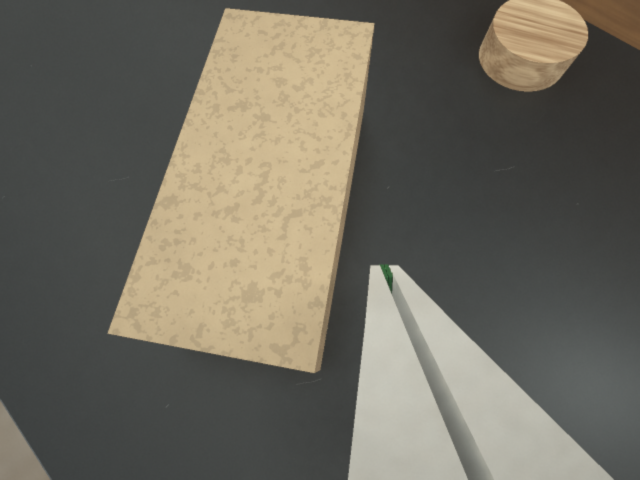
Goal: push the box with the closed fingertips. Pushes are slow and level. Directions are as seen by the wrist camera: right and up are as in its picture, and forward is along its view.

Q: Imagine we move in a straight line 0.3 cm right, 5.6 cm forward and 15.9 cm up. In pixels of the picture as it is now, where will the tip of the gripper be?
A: [372, 17]

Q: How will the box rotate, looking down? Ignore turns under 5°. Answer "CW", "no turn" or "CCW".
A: no turn

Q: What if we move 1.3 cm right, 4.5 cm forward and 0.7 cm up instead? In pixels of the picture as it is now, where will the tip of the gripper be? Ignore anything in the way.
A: [390, 255]

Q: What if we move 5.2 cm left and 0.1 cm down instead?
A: [276, 275]

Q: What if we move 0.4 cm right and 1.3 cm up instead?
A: [391, 247]

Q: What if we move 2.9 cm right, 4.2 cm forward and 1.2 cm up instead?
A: [418, 247]

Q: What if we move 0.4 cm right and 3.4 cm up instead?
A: [392, 204]

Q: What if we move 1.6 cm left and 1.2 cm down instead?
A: [350, 299]
